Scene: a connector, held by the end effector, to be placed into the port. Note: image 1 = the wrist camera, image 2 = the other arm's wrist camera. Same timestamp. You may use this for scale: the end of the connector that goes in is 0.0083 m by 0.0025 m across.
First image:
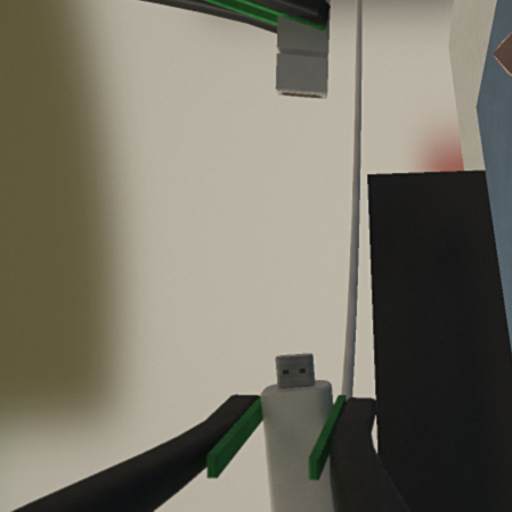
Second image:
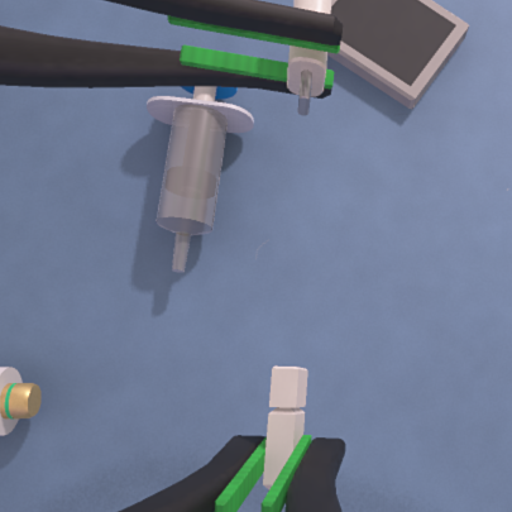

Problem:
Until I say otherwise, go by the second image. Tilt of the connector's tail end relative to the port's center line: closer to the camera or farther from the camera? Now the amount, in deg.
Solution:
6° farther

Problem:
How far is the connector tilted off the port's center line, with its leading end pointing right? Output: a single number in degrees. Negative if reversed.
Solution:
0

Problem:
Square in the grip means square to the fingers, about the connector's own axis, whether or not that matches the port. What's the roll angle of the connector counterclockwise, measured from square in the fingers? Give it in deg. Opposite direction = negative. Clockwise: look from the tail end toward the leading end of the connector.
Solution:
0

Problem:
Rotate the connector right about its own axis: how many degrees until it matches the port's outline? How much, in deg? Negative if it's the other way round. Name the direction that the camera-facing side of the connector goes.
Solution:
-12

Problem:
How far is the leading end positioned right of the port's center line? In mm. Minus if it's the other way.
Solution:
-1.5
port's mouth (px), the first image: x=301, y=95
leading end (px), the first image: x=294, y=355
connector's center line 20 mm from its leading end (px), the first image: x=301, y=443
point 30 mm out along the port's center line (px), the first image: x=297, y=229
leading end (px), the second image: x=303, y=106
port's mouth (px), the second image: x=290, y=367
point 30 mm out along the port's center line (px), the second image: x=301, y=227
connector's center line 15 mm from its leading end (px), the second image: x=308, y=49
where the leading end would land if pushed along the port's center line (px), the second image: x=283, y=367
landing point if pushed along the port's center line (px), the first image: x=301, y=93

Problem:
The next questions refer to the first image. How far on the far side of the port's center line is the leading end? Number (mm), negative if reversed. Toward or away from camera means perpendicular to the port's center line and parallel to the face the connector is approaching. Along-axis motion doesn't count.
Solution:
-1.5

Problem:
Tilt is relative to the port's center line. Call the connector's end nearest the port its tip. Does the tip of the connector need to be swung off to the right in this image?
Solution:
Yes.

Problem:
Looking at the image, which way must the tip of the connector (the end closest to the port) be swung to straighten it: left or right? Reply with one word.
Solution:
right
